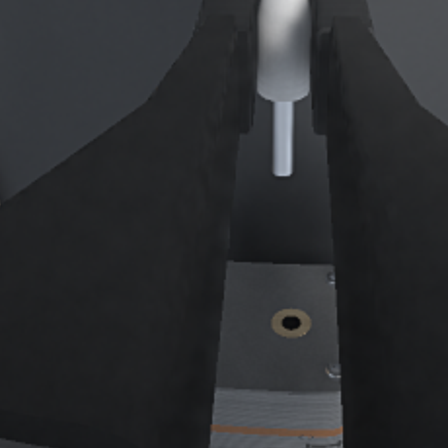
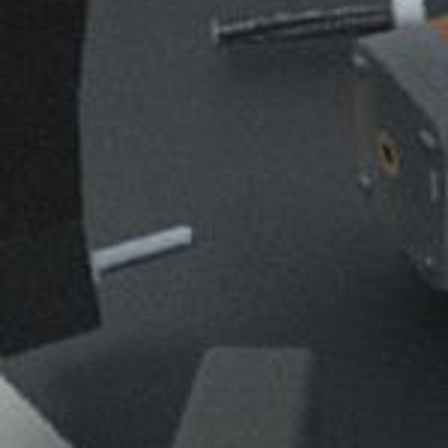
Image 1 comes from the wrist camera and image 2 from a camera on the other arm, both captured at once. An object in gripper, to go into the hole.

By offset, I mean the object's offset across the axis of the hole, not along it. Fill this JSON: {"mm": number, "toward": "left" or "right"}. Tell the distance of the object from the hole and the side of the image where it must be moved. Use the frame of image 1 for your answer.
{"mm": 3, "toward": "right"}
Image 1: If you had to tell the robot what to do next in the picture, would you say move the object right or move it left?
I'd say move it right.
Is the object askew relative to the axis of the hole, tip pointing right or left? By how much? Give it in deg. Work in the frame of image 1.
0.0°
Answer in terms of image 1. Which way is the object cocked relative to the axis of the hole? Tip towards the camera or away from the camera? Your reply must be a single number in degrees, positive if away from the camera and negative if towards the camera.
0.0
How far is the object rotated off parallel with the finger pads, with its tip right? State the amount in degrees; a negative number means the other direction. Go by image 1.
0.0
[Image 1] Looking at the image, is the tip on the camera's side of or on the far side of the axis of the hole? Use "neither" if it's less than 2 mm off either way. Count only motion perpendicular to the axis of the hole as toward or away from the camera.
far side
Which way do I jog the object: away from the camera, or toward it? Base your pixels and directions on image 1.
toward
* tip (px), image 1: (282, 172)
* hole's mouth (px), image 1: (291, 322)
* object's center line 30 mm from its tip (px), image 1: (284, 24)
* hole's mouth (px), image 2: (388, 154)
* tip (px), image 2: (191, 235)
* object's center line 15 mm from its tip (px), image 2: (108, 260)
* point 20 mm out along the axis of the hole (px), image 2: (286, 184)
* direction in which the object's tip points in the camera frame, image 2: [0.91, -0.28, 0.31]
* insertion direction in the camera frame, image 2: [0.91, -0.28, 0.31]
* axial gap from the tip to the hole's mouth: 39 mm
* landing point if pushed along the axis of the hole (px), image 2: (394, 174)
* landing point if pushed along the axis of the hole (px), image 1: (279, 312)
